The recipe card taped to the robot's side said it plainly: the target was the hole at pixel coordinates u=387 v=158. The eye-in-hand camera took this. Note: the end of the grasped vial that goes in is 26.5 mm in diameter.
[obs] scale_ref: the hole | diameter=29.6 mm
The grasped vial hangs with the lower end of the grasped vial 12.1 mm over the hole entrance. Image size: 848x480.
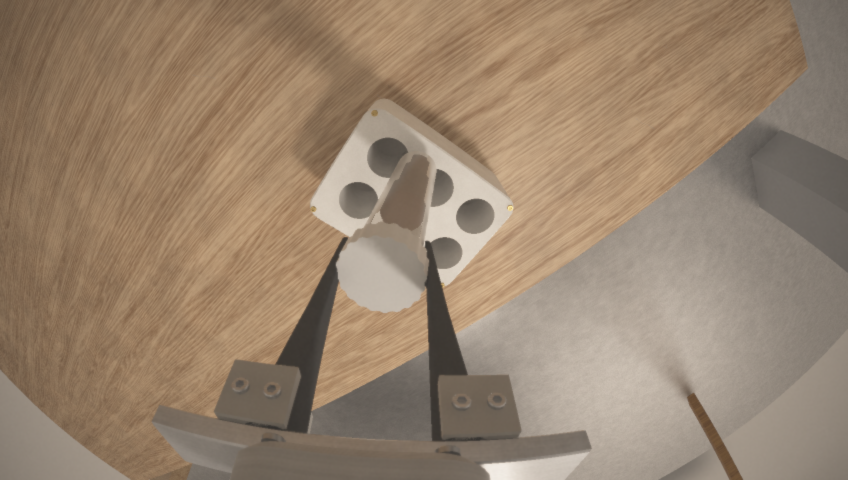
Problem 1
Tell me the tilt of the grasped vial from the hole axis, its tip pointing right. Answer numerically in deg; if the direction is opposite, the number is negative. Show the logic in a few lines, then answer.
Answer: Tip at [416, 169]
50 mm back along its center line: [407, 196]
If it were straight, that would be at [417, 197]
The difference has a component of 10.2 px left
At about 1.84 px/mm, that's 10.2 / 1.84 = 5.5 mm
Its back end leans asin(5.5 / 50) = 6° that way, so its tip points right
Final answer: 6

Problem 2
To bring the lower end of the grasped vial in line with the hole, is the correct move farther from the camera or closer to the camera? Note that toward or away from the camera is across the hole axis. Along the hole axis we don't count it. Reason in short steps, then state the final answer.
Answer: Tip at [416, 169], hole at [387, 158]
Gap along the axis ≈ 12.1 mm
Pushed straight in, it lands at [416, 164]
Its miss has a component of 3.7 px farther from the camera
Scale that way ≈ 1.36 px/mm
Offset = 3.7 / 1.36 = 2.7 mm
Final answer: Closer
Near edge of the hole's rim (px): [389, 137]
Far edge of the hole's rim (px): [386, 177]
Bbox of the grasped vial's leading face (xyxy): [399, 152, 434, 186]
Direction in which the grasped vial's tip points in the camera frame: [0.08, -0.47, 0.88]
